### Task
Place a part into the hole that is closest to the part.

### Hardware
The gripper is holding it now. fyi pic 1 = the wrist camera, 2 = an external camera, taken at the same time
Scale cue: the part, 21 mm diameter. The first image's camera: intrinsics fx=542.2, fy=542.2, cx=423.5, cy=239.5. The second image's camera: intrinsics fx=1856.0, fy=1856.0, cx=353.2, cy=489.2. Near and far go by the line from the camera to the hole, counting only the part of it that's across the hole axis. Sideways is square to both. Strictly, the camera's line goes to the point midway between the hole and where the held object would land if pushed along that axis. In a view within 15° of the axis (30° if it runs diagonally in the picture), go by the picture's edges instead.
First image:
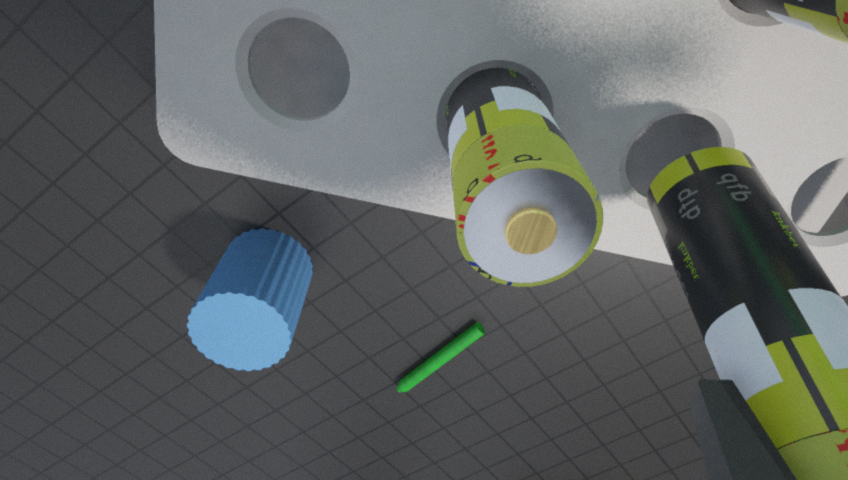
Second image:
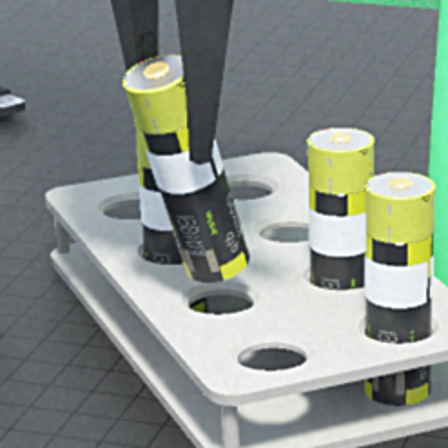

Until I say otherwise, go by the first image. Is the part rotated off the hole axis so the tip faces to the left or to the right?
right

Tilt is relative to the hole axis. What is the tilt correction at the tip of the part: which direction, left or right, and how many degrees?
Left, 12°

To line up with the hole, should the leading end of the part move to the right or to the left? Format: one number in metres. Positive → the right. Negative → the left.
0.0001

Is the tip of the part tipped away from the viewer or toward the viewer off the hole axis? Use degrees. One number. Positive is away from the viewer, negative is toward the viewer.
-12

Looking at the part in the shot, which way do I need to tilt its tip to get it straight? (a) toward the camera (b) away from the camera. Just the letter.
b

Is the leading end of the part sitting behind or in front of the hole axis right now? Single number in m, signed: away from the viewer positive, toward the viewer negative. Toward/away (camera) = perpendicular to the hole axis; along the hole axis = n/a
0.0001

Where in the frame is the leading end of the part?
(699, 186)

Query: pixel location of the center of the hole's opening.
(676, 162)

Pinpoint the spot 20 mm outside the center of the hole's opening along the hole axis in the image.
(716, 203)

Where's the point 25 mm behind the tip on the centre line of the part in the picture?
(748, 281)

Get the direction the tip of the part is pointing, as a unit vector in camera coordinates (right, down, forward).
[-0.01, -0.74, 0.67]

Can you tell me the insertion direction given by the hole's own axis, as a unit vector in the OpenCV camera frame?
[0.00, -0.52, 0.85]

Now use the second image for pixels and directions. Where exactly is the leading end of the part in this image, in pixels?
(218, 263)

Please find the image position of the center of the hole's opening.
(220, 298)

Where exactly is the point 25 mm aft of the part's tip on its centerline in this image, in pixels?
(197, 198)

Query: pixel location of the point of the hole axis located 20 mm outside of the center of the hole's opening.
(218, 240)

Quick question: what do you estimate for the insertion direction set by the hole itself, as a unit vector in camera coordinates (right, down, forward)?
[0.00, 0.86, 0.51]

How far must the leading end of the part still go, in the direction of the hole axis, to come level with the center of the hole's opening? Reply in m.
0.0121 m

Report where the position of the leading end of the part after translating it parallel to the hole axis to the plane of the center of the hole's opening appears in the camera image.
(220, 298)

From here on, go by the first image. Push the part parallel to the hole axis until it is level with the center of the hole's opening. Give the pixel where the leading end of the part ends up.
(676, 162)

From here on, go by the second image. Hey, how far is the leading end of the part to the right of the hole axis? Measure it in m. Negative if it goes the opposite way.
-0.0001
